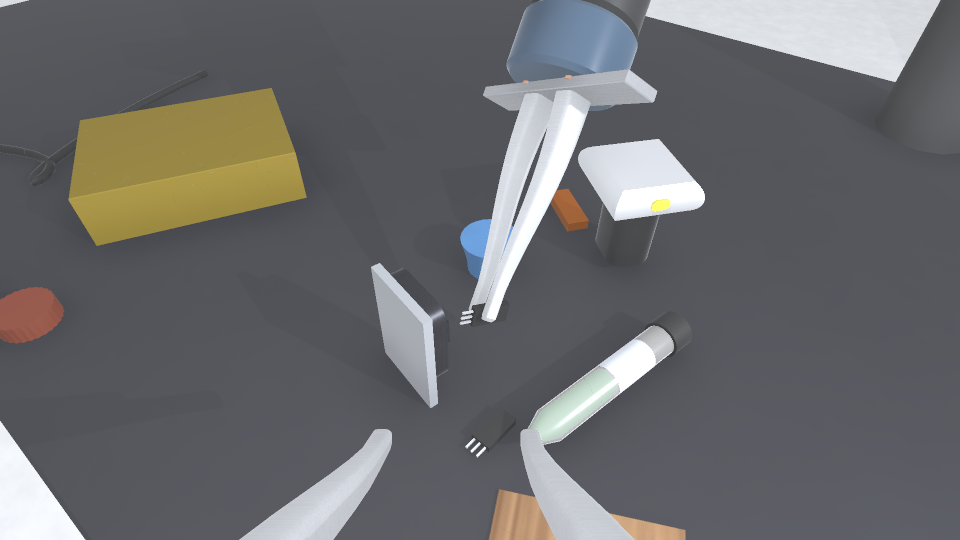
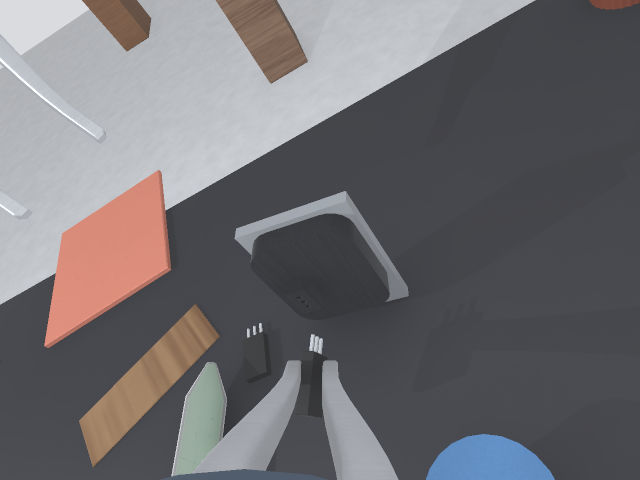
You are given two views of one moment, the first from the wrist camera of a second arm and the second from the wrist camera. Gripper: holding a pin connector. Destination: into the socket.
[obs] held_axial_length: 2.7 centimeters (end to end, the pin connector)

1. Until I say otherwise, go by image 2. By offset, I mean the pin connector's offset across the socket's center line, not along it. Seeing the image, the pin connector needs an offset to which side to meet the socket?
The left
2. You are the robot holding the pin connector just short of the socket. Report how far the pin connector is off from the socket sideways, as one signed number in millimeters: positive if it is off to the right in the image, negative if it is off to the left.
+5.4 mm
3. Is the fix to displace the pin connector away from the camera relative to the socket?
No
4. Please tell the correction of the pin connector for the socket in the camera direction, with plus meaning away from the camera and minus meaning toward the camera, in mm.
-3.2 mm
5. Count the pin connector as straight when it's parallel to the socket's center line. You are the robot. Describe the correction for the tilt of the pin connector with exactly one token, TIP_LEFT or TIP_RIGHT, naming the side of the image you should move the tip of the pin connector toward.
TIP_LEFT
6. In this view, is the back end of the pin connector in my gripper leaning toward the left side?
Yes
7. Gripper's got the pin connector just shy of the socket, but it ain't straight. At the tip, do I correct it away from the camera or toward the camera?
Away
